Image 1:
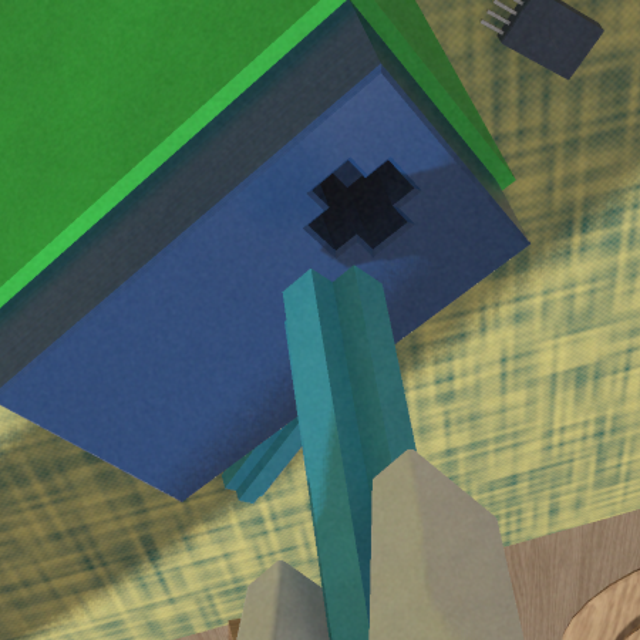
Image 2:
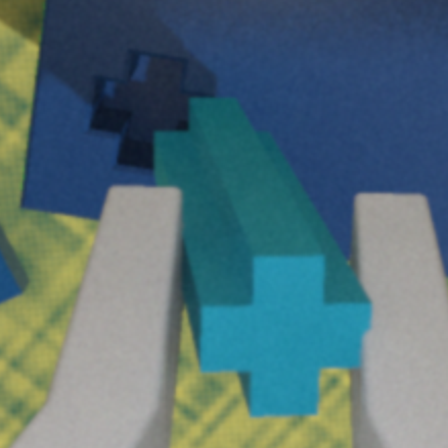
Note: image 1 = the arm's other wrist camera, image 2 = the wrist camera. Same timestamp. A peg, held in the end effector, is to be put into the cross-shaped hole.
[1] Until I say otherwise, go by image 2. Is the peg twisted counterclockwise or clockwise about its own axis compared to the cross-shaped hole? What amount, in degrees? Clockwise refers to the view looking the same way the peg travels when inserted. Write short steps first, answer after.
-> Across its tip, its midline runs from (154, 153) to (268, 153)
Matched to the cross-shaped hole, that would run from (155, 146) to (267, 161)
So it's rolled about 8° counterclockwise
Answer: Counterclockwise, 8°

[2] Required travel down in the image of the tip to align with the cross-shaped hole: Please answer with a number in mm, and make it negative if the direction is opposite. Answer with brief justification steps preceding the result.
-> Tip at (211, 153), cross-shaped hole at (148, 114)
Gap along the axis ≈ 12.7 mm
Pushed straight in, it lands at (216, 131)
Its miss has a component of 17.7 px down in the image
Scale that way ≈ 7.66 px/mm
Offset = 17.7 / 7.66 = 2.3 mm
Answer: -2.3

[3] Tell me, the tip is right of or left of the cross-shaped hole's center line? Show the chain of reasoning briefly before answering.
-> Tip at (211, 153), cross-shaped hole at (148, 114)
Gap along the axis ≈ 12.7 mm
Pushed straight in, it lands at (216, 131)
Its miss has a component of 67.0 px right
Scale that way ≈ 7.85 px/mm
Offset = 67.0 / 7.85 = 8.5 mm
Answer: Right

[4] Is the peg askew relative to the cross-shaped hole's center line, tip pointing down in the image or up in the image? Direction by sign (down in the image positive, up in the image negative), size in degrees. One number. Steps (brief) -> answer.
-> Tip at (211, 153)
50 mm back along its center line: (268, 293)
If it were straight, that would be at (185, 282)
The difference has a component of 13.3 px down in the image
At about 11.06 px/mm, that's 13.3 / 11.06 = 1.2 mm
Its rear end leans asin(1.2 / 50) = 1° that way, so its tip points up in the image
Answer: -1
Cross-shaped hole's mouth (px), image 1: (362, 209)
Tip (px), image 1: (332, 302)
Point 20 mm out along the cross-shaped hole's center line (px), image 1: (401, 302)
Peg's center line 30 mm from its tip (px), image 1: (363, 482)
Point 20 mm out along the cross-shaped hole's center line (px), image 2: (133, 148)
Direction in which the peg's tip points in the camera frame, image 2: [-0.17, -0.30, 0.94]
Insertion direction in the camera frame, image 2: [-0.03, -0.28, 0.96]
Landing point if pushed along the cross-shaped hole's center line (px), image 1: (311, 244)
